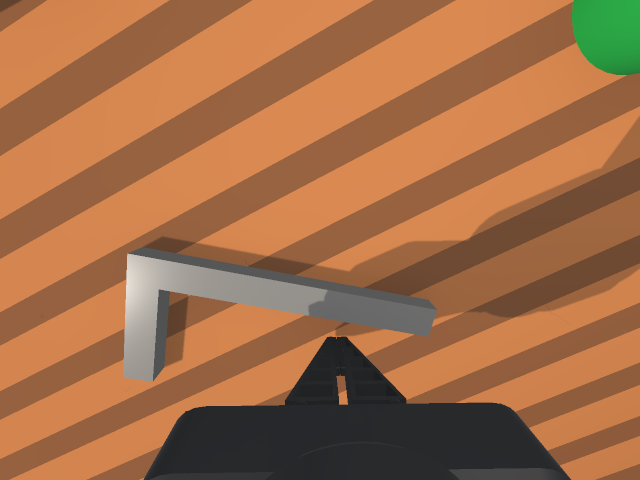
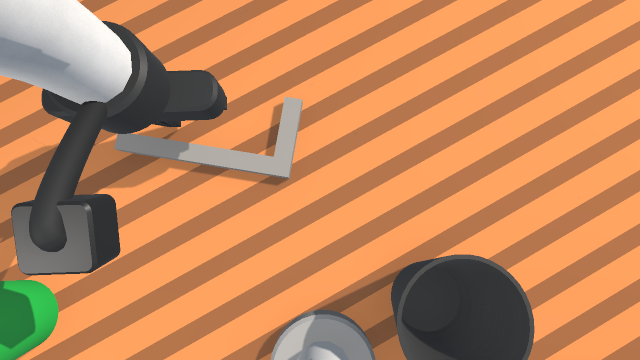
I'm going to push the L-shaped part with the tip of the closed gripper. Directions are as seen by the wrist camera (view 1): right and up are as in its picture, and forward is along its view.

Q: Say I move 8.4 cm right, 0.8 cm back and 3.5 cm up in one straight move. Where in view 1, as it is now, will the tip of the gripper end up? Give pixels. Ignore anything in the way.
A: (490, 281)

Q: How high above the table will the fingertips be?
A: 0.5 cm

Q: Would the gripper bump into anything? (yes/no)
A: yes
